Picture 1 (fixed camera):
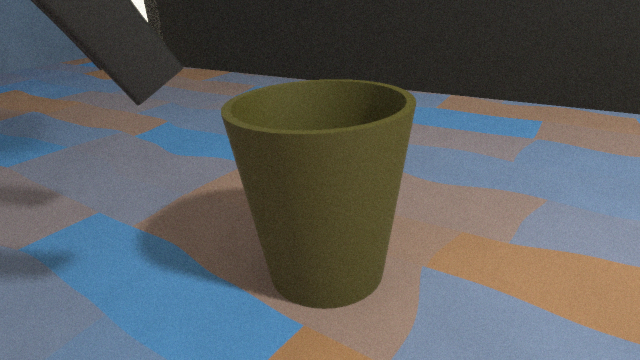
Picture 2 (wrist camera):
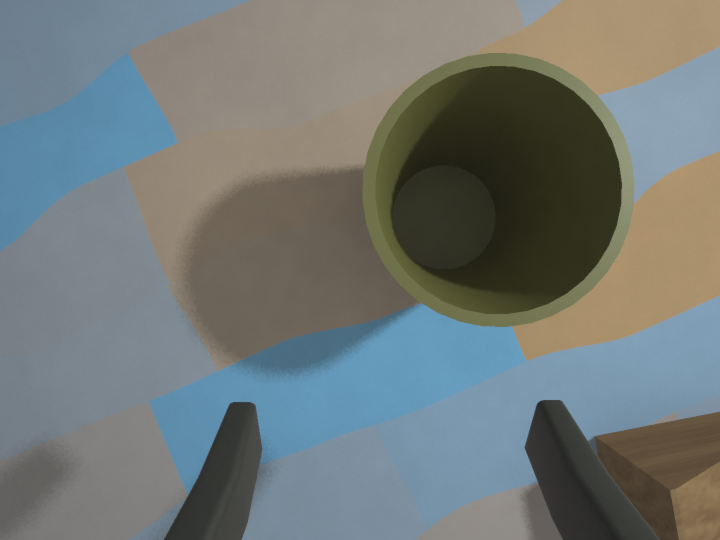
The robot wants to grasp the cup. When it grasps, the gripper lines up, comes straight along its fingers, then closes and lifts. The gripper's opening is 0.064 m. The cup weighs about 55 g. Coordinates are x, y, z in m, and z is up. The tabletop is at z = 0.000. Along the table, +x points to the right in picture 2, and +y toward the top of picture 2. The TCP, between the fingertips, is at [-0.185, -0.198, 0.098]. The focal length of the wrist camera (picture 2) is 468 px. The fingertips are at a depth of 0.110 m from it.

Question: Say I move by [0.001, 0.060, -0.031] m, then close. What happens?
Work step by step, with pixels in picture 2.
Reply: Open fingertips: [282, 192] and [496, 192]
Their height above the table: 0.067 m
Way in: clear.
The fingers overlap it by 0.021 m from their tips.
Width at the pads: 0.006 m
Once gripped, the pads press on it about 5° from head-on.
Weight: about 55 g
Center of mass: [462, 208]
The pads can hold that.
Answer: It's held firmly, and lifts cleanly.
